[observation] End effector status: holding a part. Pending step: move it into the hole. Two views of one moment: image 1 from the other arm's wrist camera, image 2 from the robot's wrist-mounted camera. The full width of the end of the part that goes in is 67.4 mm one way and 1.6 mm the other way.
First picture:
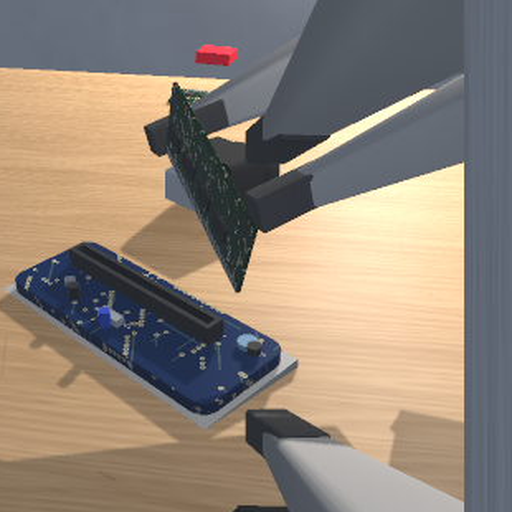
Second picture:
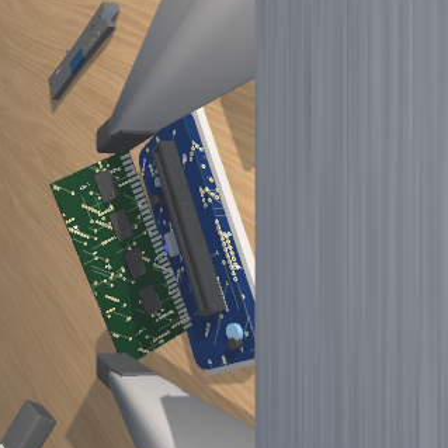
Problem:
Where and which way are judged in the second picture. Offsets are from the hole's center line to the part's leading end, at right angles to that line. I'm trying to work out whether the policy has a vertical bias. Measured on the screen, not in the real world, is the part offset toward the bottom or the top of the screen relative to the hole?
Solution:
Bottom
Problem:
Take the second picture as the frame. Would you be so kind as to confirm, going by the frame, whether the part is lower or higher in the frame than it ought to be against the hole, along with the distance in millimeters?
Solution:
Lower, 5.1 mm
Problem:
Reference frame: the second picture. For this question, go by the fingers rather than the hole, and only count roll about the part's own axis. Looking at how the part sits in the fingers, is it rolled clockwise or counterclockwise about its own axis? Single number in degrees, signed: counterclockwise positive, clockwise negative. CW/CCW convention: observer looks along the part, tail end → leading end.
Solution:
-4.0
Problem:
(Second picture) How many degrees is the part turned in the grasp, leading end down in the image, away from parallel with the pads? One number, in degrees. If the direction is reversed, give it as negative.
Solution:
-25.2
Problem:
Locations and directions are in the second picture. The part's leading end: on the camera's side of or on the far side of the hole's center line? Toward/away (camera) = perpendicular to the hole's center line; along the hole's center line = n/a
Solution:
camera's side
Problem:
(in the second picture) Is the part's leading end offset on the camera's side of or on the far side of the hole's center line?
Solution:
camera's side
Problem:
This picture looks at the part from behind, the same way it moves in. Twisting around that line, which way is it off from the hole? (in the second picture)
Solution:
Clockwise.
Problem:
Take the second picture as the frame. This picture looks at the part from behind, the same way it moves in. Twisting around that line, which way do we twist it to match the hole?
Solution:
Counterclockwise.
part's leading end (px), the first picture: (199, 216)
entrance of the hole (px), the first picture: (139, 280)
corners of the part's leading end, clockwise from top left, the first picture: (166, 153), (170, 152), (238, 289), (234, 290)
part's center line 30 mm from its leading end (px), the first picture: (211, 150)
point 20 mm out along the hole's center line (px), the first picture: (136, 231)
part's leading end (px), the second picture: (161, 240)
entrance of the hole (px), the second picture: (178, 225)
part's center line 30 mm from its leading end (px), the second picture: (89, 278)
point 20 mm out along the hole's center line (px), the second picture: (135, 229)
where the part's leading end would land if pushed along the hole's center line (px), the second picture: (215, 235)
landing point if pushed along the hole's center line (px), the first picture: (200, 272)
